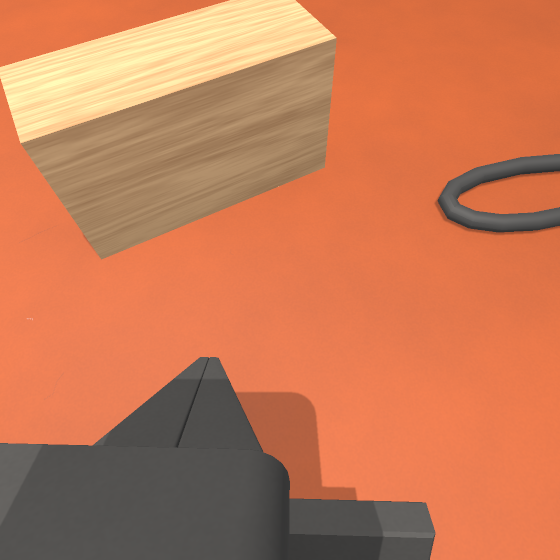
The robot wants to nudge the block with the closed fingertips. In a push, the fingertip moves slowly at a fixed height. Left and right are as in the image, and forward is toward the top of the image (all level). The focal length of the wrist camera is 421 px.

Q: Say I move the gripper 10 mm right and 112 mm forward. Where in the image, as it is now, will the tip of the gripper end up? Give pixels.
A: [257, 101]

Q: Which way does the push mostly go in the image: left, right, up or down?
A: up

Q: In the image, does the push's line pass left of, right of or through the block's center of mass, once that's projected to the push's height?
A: Right of it

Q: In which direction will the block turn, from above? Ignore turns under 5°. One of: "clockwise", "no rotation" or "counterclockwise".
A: counterclockwise
